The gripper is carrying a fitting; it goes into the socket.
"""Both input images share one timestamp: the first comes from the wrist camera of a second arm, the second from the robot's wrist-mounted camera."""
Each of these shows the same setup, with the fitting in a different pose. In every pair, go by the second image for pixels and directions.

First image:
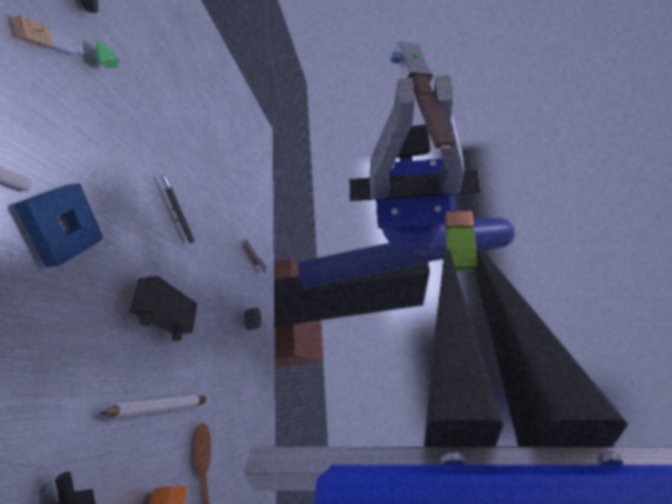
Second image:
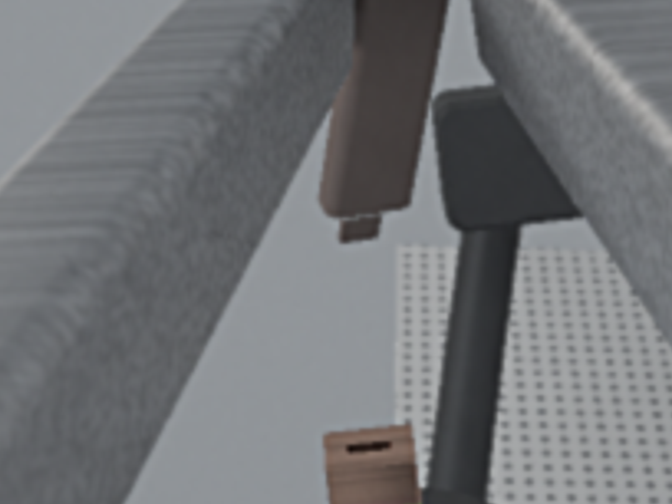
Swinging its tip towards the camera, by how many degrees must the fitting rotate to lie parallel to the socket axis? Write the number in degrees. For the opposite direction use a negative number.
8.7
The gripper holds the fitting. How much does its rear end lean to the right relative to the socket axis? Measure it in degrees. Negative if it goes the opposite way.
12.3
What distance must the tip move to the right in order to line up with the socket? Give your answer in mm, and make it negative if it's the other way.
-1.2
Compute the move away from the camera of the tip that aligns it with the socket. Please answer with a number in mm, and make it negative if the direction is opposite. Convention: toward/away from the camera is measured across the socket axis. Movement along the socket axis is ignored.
1.0
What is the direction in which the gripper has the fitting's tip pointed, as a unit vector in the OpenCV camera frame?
[-0.13, 0.84, 0.52]

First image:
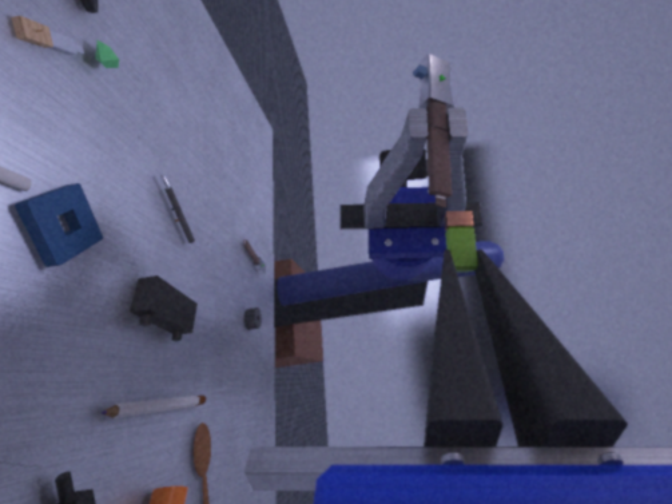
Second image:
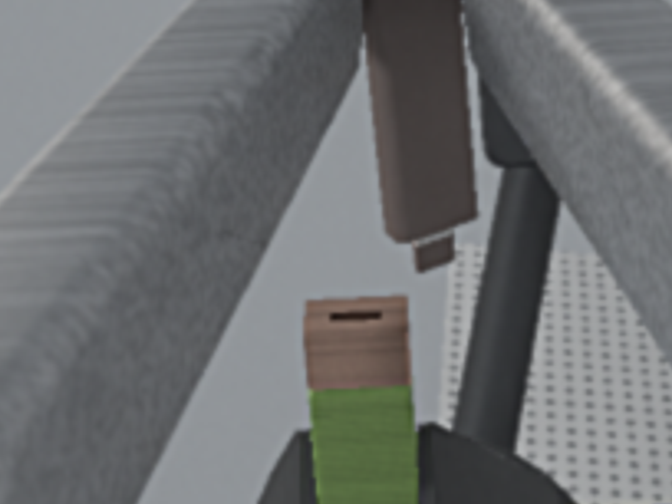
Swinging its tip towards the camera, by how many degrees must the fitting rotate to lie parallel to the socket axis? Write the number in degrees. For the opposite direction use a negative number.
0.1
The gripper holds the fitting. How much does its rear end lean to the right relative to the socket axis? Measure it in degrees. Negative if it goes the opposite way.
-2.0
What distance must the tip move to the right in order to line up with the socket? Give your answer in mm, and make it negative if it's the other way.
-8.4
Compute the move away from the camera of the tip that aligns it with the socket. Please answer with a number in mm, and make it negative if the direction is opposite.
-7.2
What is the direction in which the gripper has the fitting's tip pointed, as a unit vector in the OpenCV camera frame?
[0.10, 0.91, 0.39]

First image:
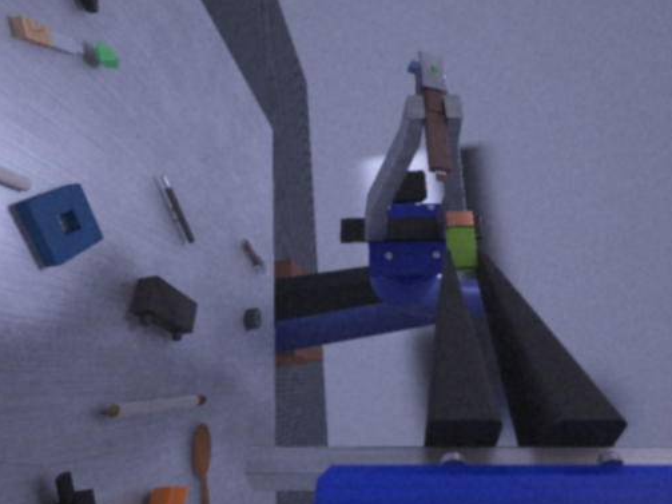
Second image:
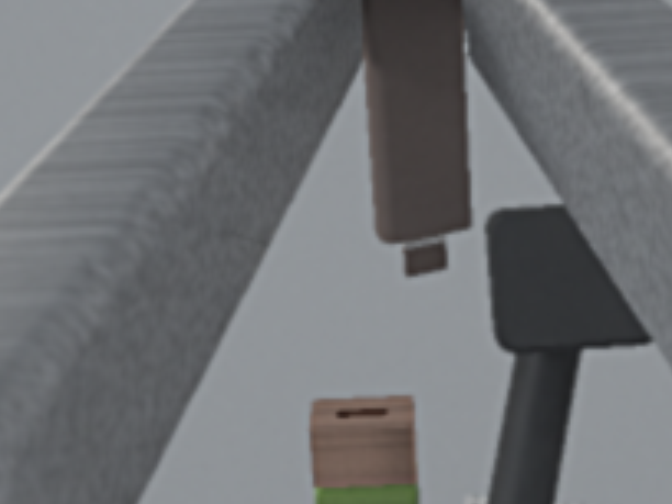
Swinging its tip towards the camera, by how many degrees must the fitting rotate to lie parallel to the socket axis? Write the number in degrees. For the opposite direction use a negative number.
7.7
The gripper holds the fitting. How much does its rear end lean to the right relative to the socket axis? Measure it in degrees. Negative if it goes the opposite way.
-0.2
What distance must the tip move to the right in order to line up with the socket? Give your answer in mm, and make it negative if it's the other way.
-7.4
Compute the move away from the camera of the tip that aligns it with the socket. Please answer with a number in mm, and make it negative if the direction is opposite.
-7.2
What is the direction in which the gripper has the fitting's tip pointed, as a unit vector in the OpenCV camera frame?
[0.06, 0.93, 0.36]
